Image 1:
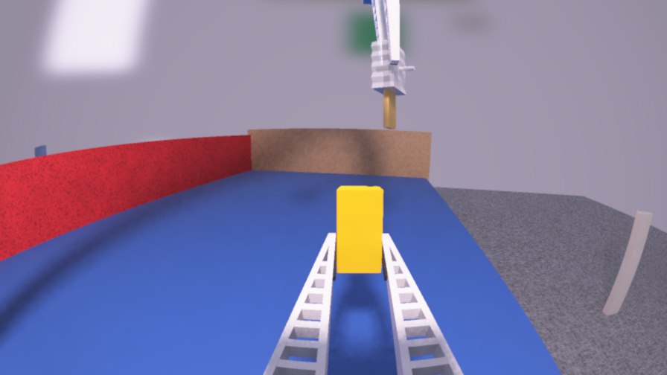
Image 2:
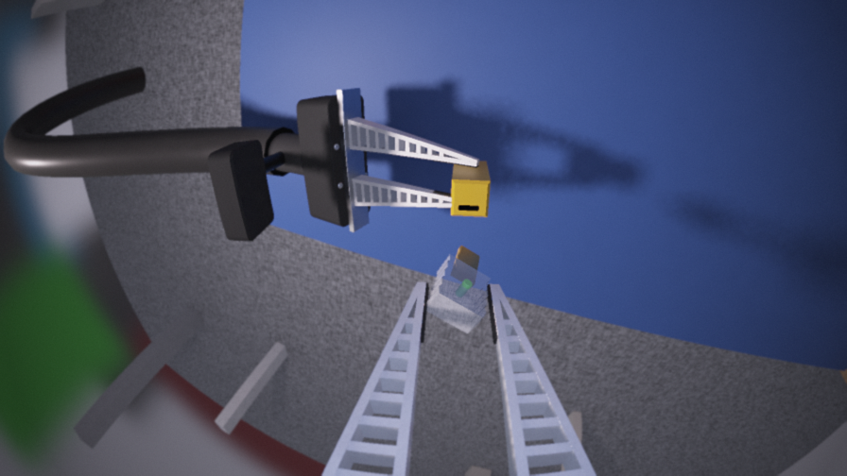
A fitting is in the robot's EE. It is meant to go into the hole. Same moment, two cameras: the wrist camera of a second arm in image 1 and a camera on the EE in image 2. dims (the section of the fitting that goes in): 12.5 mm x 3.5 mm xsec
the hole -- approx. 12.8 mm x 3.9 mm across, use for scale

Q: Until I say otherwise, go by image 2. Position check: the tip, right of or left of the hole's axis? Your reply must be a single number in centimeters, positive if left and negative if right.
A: 0.0
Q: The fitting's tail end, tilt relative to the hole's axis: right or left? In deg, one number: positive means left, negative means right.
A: 7
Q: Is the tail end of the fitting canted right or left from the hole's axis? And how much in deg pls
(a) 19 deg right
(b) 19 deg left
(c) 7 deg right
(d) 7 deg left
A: d
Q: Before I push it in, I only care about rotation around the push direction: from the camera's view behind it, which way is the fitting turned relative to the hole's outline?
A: Clockwise
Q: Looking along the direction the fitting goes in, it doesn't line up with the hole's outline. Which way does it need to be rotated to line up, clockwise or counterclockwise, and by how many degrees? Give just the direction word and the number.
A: counterclockwise 29
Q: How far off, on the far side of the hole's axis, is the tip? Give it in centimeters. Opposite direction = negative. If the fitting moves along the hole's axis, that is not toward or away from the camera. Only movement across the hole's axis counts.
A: 1.2
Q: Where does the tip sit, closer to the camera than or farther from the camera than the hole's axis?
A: Farther
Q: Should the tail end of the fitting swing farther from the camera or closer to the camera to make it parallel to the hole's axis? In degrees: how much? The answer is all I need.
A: 0 deg
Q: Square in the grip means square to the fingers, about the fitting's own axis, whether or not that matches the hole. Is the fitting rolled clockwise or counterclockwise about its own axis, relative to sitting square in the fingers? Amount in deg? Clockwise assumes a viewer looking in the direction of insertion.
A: 29 deg clockwise
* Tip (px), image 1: (389, 128)
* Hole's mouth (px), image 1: (369, 186)
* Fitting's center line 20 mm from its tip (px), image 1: (389, 94)
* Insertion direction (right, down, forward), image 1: [-0.01, 1.00, 0.02]
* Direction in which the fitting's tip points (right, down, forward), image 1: [-0.01, 0.99, 0.15]
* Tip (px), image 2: (469, 252)
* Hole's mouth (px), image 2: (468, 208)
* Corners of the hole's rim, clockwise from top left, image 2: (458, 204), (479, 205), (478, 211), (458, 210)
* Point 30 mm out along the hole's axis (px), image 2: (468, 230)
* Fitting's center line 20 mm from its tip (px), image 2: (464, 273)
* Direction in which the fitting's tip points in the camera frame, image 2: [0.20, -0.47, 0.86]
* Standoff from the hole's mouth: 3.3 cm
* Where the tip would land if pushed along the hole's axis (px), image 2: (469, 225)
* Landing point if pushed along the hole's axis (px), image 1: (389, 186)
